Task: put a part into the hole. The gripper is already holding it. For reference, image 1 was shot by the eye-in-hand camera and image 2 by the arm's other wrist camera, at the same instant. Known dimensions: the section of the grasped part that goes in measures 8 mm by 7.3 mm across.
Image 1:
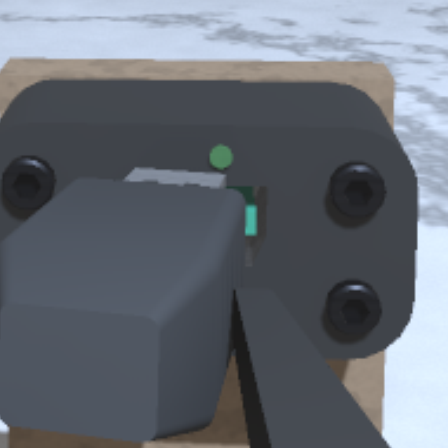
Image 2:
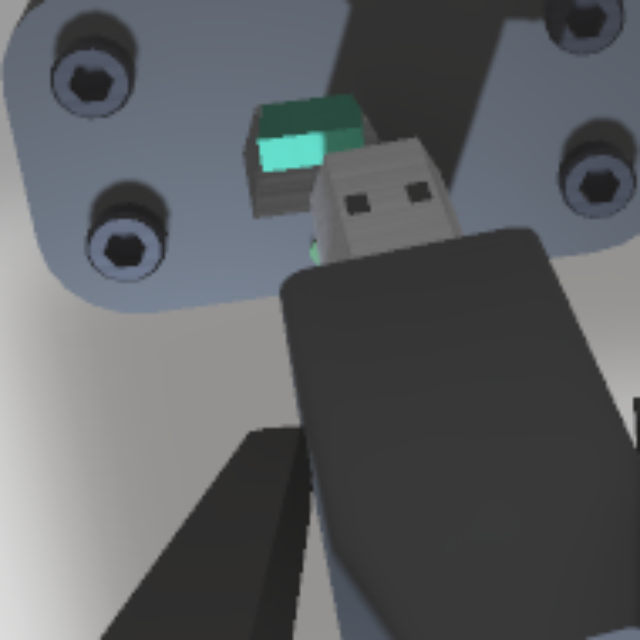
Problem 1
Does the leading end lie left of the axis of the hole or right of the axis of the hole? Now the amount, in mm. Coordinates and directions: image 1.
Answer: 3.7 mm left
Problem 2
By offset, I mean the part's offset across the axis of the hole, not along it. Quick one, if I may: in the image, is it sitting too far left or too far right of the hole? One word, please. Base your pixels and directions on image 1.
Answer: left
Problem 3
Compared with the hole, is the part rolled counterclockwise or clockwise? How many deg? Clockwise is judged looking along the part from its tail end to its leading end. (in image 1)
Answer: 1° clockwise
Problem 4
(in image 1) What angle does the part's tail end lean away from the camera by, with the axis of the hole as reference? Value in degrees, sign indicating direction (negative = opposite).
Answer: -8
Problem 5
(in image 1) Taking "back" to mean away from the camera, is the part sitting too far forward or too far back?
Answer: too far forward
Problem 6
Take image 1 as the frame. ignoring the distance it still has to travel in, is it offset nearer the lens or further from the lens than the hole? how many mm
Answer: nearer the lens, 2.1 mm
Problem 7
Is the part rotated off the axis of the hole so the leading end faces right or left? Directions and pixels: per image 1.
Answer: Right
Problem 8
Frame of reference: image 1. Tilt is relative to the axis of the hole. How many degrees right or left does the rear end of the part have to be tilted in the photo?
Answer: 8° right.
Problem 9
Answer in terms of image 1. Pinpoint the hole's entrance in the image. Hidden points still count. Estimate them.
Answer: (220, 225)
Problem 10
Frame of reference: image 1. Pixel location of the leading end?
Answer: (179, 211)
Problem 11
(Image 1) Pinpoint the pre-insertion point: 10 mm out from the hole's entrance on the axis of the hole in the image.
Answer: (222, 275)
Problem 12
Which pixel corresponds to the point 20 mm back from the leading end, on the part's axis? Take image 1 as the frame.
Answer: (134, 281)
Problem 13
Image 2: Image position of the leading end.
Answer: (376, 193)
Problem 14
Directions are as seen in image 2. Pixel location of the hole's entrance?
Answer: (312, 155)
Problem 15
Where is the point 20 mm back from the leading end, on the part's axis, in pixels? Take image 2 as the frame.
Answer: (448, 425)
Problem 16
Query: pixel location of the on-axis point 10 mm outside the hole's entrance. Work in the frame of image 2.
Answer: (310, 236)
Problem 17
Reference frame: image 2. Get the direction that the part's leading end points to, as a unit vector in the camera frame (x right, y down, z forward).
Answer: [-0.23, -0.44, 0.87]
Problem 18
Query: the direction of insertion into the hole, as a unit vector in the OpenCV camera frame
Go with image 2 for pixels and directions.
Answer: [-0.09, -0.33, 0.94]
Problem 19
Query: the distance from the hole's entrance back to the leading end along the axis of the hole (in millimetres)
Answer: 2.0
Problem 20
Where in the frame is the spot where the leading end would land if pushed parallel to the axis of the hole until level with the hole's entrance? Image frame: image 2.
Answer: (375, 178)
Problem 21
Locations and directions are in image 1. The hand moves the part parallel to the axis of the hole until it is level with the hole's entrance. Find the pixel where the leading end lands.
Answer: (180, 202)
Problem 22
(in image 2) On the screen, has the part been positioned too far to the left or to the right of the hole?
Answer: It has been positioned too far to the right.
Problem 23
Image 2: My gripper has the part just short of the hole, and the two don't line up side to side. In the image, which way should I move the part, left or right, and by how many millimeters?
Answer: Left, 3.8 mm
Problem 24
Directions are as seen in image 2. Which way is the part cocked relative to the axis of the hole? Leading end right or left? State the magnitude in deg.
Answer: 8° left
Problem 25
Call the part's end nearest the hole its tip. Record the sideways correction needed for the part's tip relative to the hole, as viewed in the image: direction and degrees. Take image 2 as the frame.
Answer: Right, 8°
